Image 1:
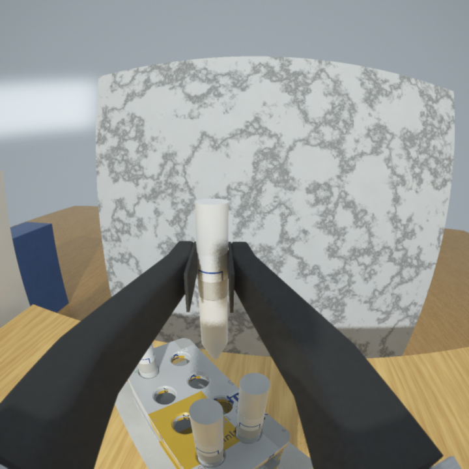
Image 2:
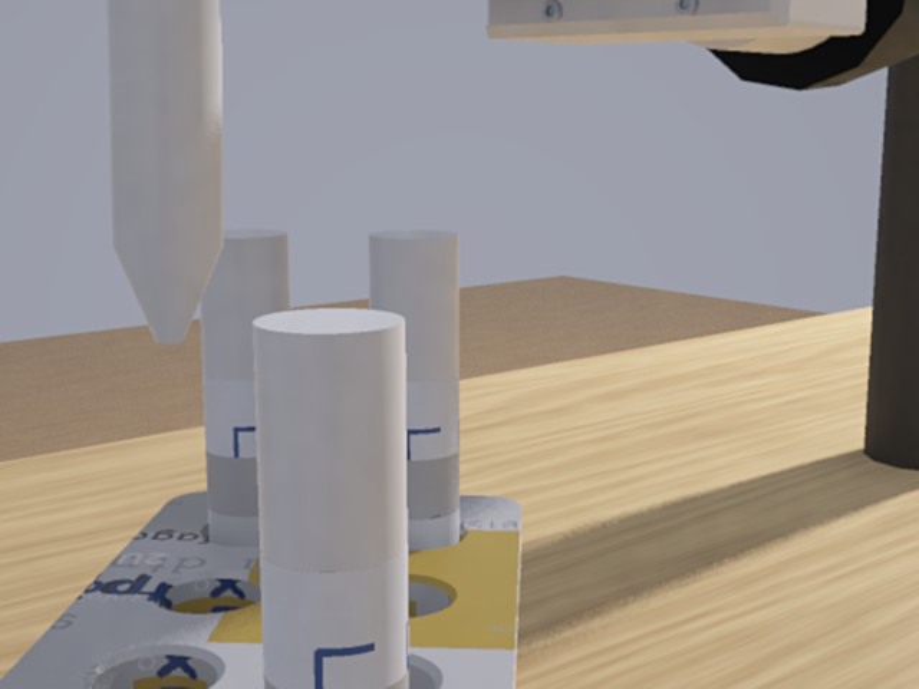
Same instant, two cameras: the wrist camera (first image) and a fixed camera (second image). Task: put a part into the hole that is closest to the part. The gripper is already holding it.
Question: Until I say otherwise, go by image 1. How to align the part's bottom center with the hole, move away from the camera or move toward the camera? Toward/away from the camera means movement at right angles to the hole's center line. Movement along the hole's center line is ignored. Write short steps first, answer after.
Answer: Image 1: bottom at (215,357), hole at (221,404)
Image 2: bottom at (169,341), hole at (211,590)
Let g be the gap along the axis, d the offset away from image 1's camera, and s the offset to the right in image 1
s ≈ -3.5 mm
In image 1 it looks 32.2 mm out along the axis: 0.57 g + 0.82 d + 0.01 s = 32.2
In image 2 it looks 37.4 mm out along the axis: 0.93 g - 0.23 d + 0.28 s = 37.4
Solving: g = 43.5 mm, d = 9.1 mm
Answer: Toward

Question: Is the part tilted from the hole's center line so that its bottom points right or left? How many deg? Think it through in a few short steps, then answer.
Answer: Bottom at (215,357)
50 mm back along its center line: (213,293)
If it were straight, that would be at (214,292)
The difference has a component of 0.9 px left
At about 1.8 px/mm, that's 0.9 / 1.8 = 0.5 mm
Its top leans asin(0.5 / 50) = 1° that way, so its bottom points right
Answer: Right, 1 degree

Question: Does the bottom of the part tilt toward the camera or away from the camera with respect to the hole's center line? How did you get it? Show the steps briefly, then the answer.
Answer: If it were straight, the part would be seen about 46° from end-on
It's seen about 44° from end-on
Its top leans 46 - 44 = 2° toward the camera, so its bottom points away from the camera
Answer: Away

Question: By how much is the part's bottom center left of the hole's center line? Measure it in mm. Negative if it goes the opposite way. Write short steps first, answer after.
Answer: Bottom at (215,357), hole at (221,404)
Gap along the axis ≈ 43.4 mm
Pushed straight in, it lands at (216,395)
Its miss has a component of 4.7 px left
Scale that way ≈ 1.35 px/mm
Offset = 4.7 / 1.35 = 3.5 mm
Answer: 3.5

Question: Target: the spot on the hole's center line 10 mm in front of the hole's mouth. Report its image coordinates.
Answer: (221,397)

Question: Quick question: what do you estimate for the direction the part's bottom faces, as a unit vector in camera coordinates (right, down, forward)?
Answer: [-0.02, 0.95, 0.31]

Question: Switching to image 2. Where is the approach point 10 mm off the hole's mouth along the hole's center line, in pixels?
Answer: (208,532)

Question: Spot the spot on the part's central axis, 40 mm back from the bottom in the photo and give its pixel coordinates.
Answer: (165,70)

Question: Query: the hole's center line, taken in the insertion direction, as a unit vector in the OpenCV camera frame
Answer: [0.00, 0.98, 0.19]

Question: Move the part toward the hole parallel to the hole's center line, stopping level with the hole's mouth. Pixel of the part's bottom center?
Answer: (181,613)
